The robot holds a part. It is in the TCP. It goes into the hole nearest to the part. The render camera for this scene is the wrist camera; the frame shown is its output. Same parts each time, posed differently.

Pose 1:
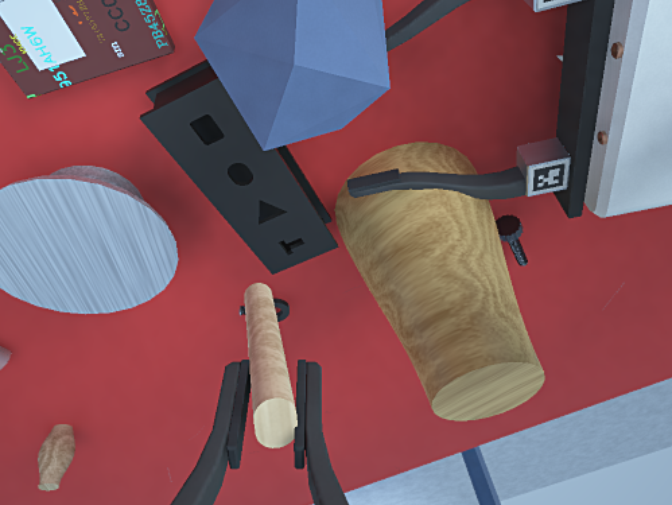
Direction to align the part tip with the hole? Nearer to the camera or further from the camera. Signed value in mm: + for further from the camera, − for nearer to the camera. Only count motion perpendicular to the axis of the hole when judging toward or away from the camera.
-0.9

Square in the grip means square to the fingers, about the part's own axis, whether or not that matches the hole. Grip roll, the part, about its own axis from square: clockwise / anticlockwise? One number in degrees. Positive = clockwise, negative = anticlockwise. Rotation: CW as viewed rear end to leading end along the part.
-4.5

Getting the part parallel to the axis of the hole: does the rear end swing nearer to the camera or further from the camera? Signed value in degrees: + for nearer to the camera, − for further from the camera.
-26.4

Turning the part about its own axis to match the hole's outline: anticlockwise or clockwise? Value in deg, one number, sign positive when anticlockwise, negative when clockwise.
24.2

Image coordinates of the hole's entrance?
[240, 174]

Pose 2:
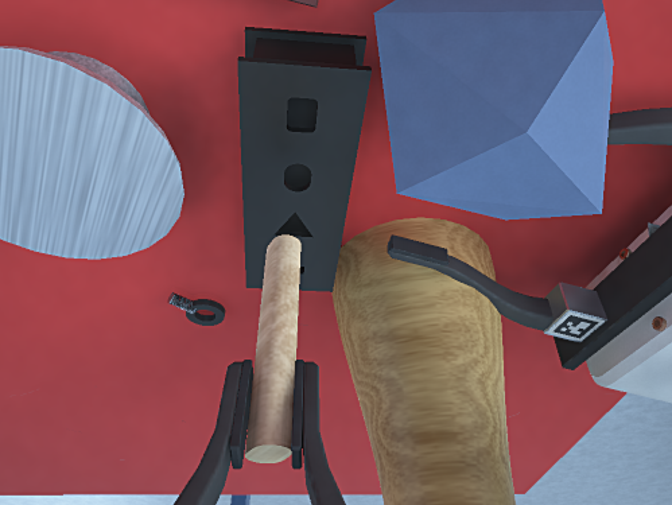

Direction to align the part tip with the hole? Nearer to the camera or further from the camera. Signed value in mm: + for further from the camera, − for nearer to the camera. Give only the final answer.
-3.8

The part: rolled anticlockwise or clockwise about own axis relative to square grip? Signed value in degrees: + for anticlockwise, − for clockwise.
-28.5

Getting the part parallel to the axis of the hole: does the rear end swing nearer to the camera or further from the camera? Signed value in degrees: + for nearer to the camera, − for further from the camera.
0.5

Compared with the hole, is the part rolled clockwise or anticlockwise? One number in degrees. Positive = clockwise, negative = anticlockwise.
23.9

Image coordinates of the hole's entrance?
[297, 178]

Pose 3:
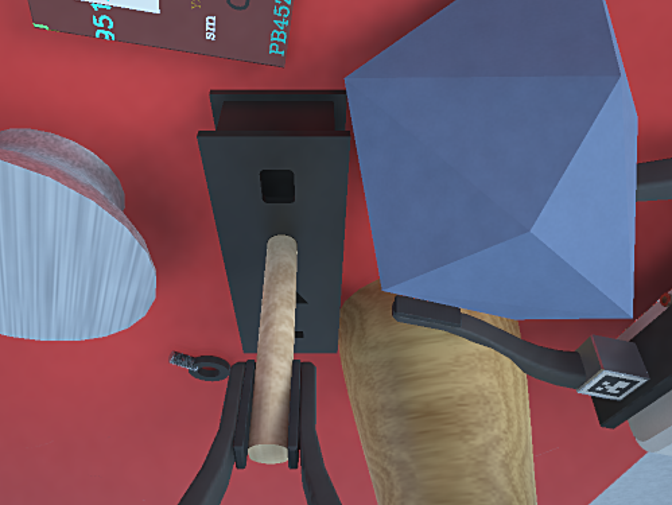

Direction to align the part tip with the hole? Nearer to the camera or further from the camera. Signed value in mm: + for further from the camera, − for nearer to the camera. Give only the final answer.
0.0

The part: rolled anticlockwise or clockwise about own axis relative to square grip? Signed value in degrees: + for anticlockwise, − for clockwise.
0.0

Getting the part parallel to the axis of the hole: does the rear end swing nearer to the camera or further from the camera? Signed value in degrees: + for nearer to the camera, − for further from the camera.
0.0

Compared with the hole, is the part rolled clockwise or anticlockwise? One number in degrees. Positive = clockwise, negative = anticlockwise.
0.0

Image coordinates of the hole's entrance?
[282, 248]

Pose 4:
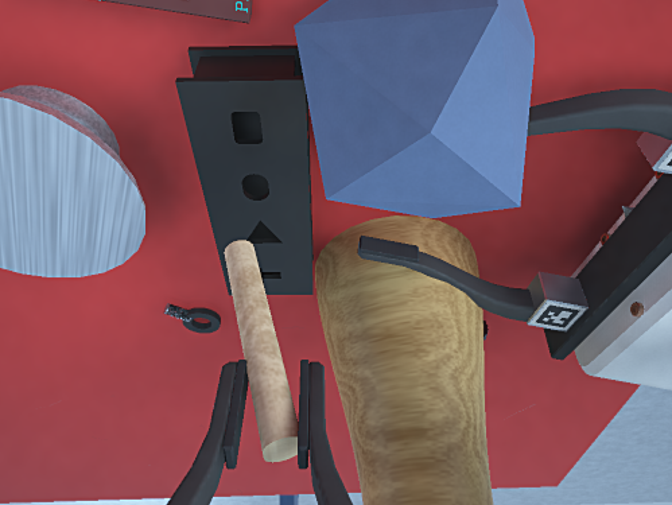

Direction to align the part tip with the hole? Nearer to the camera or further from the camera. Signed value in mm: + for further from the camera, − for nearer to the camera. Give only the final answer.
0.1

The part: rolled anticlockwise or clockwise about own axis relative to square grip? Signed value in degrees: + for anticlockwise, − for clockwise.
-0.4

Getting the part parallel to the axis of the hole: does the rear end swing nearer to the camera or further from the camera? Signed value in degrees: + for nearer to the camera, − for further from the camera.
-4.7

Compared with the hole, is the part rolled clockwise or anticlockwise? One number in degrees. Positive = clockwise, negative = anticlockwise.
1.6

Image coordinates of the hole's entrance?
[255, 187]

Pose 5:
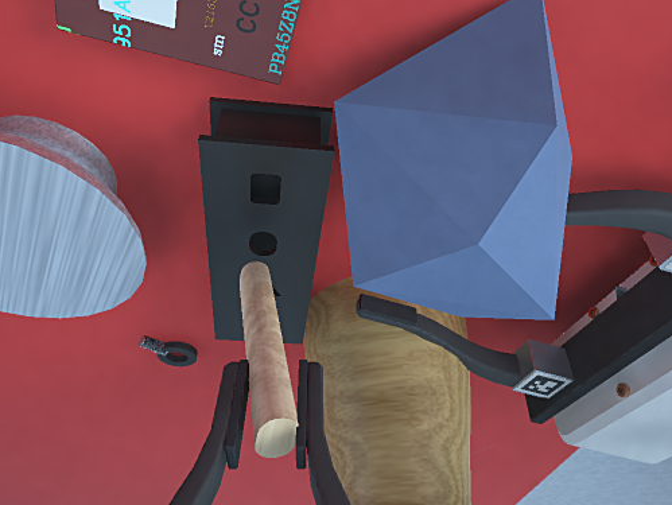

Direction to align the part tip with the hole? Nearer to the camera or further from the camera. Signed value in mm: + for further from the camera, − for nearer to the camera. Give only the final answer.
-0.8

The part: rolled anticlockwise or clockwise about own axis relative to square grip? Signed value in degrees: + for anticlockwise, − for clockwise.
-12.3

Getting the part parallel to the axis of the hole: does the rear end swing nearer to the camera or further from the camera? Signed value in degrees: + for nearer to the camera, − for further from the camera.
-18.7

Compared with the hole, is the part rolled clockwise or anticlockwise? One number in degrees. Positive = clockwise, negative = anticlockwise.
8.0

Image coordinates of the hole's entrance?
[263, 244]

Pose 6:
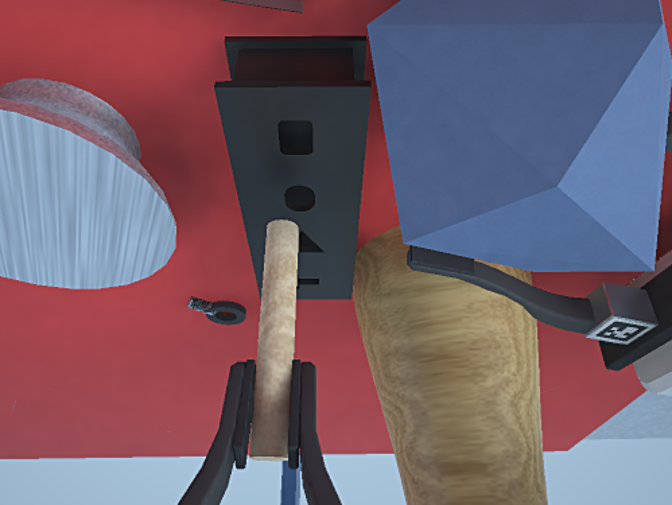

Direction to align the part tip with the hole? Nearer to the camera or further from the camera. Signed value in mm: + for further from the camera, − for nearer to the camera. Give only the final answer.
0.1

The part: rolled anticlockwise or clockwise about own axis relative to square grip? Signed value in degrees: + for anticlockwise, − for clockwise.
0.1

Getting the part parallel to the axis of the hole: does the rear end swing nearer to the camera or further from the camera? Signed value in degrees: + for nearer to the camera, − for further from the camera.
7.2

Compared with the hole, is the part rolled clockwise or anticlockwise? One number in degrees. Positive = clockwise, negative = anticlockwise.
0.7

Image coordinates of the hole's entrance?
[299, 198]

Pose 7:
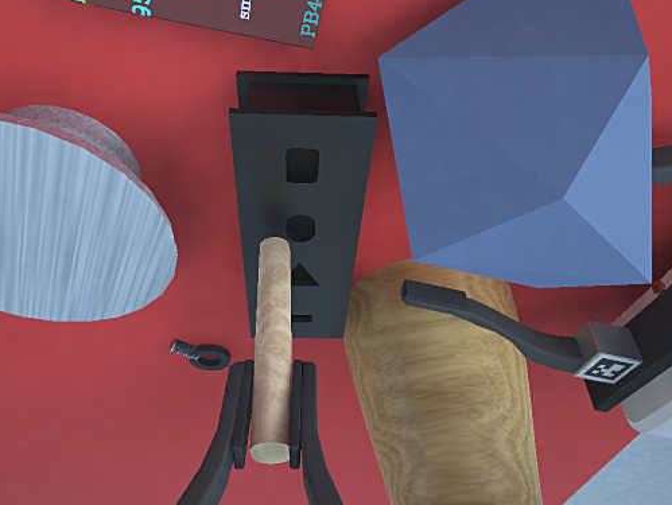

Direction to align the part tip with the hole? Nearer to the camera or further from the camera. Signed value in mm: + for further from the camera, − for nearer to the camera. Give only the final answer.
-3.0

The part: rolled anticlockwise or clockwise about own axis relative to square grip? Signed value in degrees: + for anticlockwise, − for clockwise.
2.8

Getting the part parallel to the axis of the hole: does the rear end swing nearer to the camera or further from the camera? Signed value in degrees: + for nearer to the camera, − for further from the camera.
-0.9

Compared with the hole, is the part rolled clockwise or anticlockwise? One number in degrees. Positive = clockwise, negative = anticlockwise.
-5.3

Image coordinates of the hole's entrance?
[300, 228]

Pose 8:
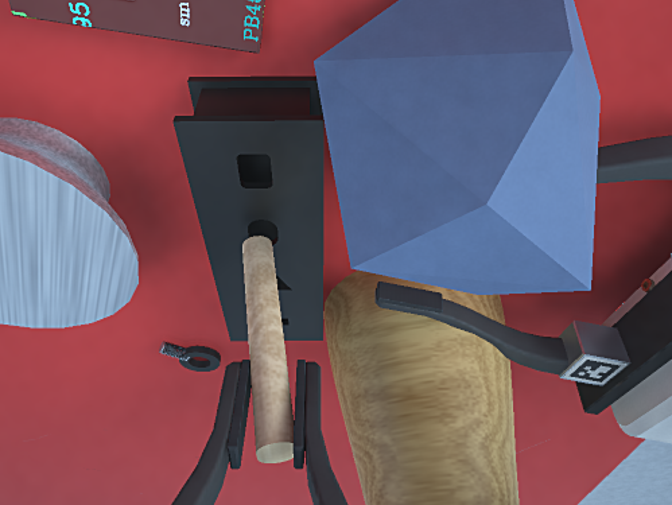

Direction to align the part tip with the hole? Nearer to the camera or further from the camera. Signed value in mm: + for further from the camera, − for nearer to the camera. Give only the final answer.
-1.5

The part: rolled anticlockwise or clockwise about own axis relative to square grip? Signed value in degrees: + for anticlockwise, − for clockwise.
0.0

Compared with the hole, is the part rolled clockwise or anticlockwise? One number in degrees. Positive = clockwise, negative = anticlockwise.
0.5

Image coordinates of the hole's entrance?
[263, 233]
